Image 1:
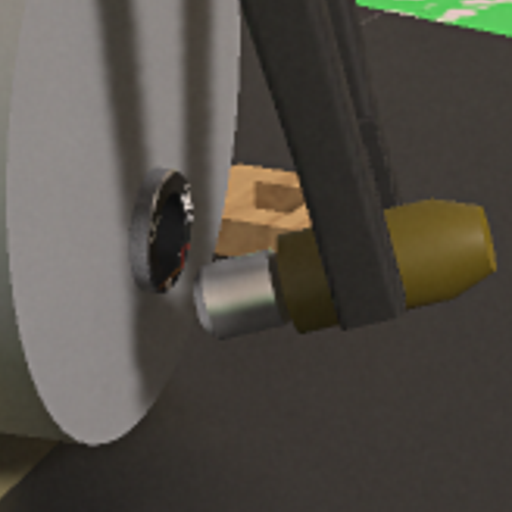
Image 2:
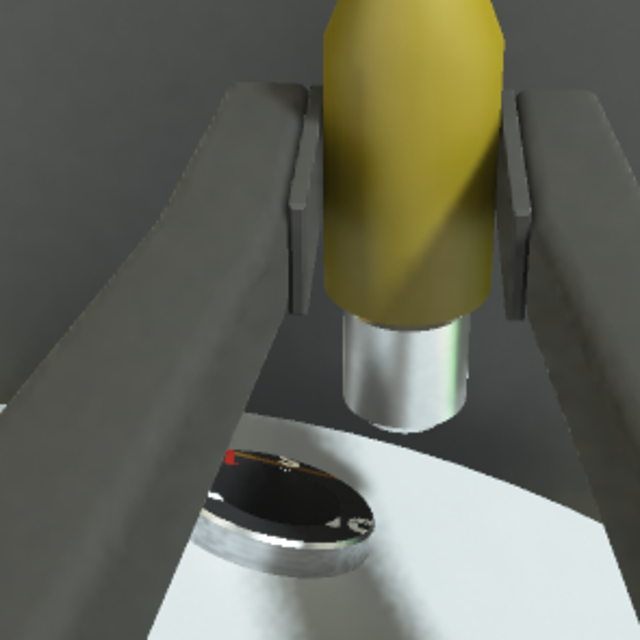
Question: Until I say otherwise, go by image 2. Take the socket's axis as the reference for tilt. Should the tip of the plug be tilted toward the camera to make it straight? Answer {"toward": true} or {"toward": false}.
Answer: {"toward": true}
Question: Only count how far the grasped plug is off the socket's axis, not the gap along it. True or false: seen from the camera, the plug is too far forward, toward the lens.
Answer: False
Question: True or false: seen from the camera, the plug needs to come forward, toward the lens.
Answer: True
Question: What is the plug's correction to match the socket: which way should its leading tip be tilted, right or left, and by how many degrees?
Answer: Left, 12 degrees
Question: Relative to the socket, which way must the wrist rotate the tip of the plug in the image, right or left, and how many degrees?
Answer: Left, 12 degrees
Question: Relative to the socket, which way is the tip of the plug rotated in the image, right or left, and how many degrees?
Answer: Right, 12 degrees
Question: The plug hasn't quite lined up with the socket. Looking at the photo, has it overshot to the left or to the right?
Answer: It has overshot to the right.
